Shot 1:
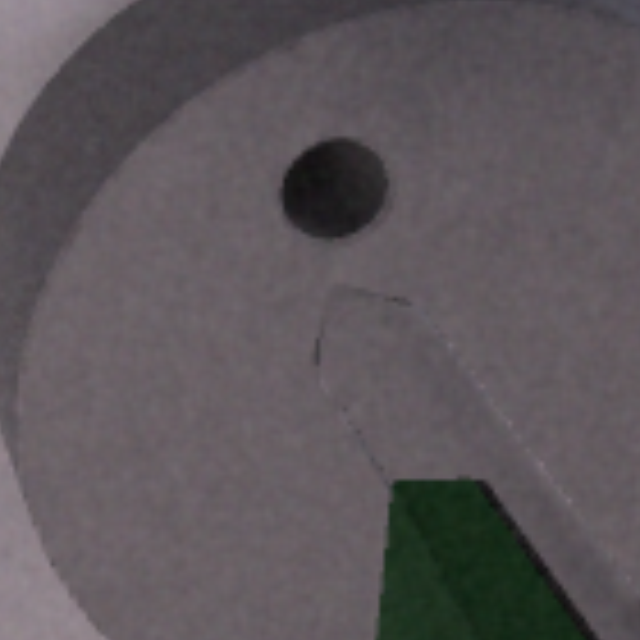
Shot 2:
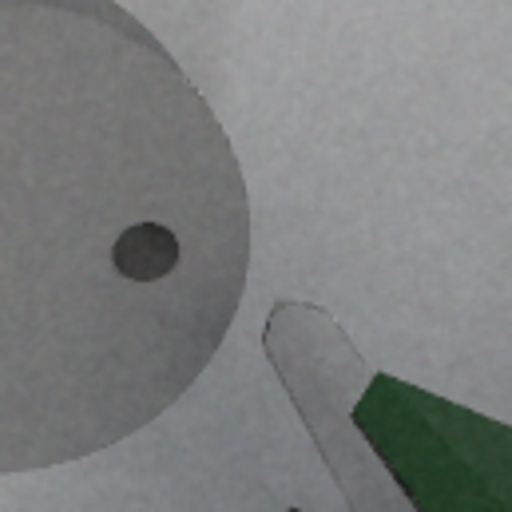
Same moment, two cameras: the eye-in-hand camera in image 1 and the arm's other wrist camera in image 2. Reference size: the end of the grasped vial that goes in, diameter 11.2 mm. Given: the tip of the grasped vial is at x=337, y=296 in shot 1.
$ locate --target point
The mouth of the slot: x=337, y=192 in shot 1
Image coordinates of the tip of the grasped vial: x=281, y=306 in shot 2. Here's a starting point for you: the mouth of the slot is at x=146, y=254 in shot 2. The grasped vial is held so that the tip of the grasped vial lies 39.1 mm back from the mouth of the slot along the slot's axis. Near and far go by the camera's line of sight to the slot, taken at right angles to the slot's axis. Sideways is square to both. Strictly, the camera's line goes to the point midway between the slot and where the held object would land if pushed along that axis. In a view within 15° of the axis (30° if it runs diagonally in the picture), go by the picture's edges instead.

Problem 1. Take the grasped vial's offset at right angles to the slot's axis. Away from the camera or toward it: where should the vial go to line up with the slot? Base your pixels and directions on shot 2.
Away from it
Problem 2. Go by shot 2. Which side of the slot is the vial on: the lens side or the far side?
the lens side
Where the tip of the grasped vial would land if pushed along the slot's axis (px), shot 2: x=218, y=204
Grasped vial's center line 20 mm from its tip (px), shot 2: x=322, y=373
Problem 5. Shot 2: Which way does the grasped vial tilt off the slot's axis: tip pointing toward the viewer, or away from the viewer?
Away
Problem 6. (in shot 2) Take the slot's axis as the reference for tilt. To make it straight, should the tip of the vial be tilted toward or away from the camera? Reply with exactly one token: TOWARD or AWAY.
TOWARD
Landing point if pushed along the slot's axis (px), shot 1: x=214, y=140
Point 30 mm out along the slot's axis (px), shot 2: x=180, y=335
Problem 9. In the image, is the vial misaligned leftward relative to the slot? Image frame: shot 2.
No
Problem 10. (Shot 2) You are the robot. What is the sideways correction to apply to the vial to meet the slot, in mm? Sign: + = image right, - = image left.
-16 mm
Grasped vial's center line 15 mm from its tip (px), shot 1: x=395, y=381
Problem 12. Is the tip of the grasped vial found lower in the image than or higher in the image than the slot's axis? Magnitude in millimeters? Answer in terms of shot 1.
7 mm higher
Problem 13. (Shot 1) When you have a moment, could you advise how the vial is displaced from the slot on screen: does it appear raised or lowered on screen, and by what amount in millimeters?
Raised, 7 mm
